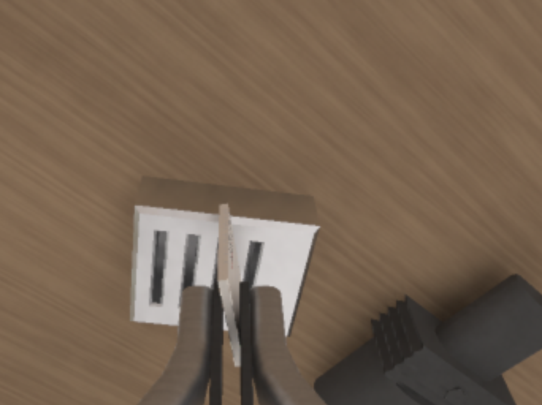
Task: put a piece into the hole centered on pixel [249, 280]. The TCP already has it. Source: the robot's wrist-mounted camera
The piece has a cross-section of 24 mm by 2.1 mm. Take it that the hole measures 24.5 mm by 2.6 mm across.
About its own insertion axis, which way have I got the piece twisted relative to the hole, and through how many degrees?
Counterclockwise, through 16 degrees.
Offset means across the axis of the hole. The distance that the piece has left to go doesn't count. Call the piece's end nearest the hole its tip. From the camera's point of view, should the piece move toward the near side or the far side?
Toward the far side.
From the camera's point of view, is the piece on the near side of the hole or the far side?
The near side.
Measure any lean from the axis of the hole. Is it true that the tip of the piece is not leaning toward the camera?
Yes
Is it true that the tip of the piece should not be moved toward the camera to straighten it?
No
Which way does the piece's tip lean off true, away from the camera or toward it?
Away
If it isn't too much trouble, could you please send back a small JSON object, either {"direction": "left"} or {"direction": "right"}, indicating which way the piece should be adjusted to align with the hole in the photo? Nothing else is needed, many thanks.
{"direction": "right"}
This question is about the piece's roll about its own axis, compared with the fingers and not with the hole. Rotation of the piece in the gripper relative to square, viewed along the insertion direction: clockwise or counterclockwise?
Counterclockwise
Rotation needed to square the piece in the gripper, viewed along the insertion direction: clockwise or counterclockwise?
Clockwise
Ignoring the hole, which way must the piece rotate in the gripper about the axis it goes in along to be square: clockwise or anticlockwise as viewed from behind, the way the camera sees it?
clockwise
